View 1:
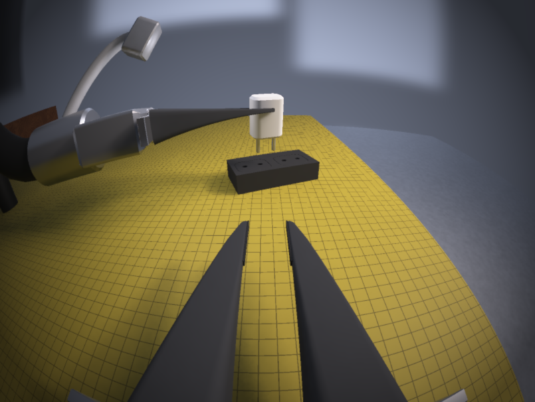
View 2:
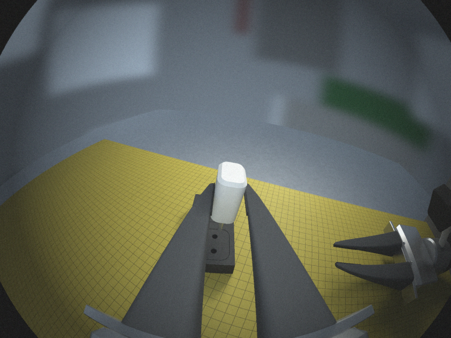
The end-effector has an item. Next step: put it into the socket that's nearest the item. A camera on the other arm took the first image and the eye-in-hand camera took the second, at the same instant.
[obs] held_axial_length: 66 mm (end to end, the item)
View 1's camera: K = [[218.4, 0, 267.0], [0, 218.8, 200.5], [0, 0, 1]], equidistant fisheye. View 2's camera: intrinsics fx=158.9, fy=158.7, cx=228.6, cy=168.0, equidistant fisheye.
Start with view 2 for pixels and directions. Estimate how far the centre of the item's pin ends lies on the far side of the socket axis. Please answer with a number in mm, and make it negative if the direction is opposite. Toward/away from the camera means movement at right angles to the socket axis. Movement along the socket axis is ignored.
15.4

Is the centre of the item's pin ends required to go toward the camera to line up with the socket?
Yes

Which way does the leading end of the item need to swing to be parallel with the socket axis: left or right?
Right

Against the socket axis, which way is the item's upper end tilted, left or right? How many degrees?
6.8° right

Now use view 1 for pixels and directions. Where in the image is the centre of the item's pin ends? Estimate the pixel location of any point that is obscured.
[265, 151]

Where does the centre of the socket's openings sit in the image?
[252, 165]

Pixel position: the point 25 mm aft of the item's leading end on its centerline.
[266, 131]

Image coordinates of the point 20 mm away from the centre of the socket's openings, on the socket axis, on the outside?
[251, 149]

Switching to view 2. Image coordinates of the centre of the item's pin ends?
[219, 223]

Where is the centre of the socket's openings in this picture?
[214, 243]

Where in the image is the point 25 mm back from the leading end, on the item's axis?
[223, 207]

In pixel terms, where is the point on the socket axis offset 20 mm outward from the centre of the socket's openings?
[214, 232]

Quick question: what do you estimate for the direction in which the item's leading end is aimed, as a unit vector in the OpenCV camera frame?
[-0.19, 0.84, 0.51]

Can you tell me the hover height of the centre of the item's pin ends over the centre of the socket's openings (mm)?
16.8

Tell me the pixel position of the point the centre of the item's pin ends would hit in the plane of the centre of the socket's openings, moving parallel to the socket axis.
[219, 232]

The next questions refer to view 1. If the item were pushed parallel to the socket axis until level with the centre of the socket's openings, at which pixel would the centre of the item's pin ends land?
[266, 164]
